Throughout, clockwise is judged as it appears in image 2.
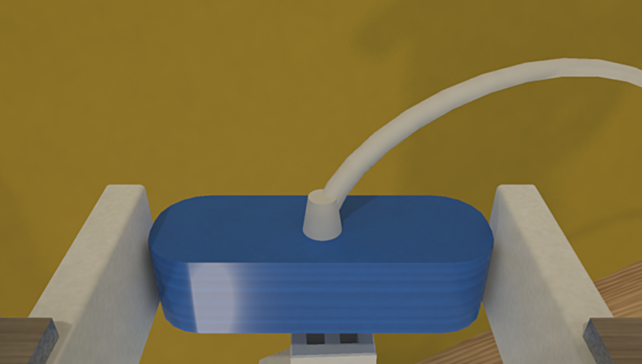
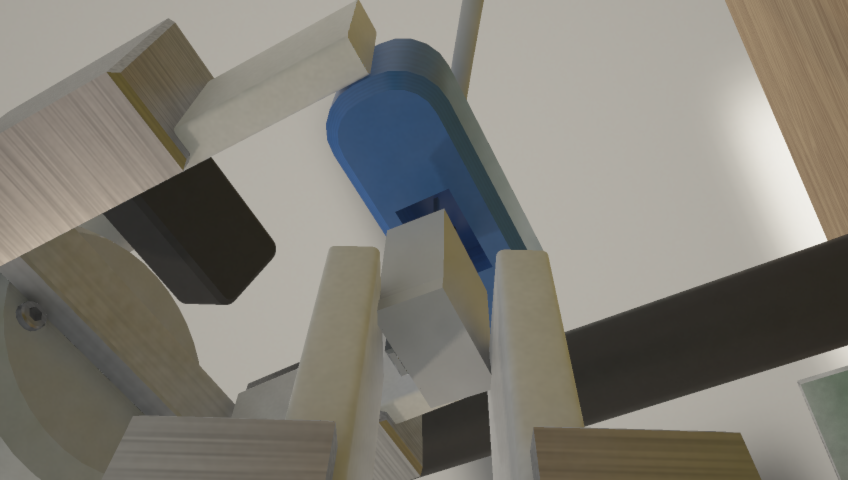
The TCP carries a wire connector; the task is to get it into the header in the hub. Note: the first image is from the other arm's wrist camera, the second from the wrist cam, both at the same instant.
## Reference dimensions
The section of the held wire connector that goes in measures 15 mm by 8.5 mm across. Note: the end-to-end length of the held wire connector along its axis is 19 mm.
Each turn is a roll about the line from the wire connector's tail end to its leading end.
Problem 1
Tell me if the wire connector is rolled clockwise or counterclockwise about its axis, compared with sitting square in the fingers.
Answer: Counterclockwise
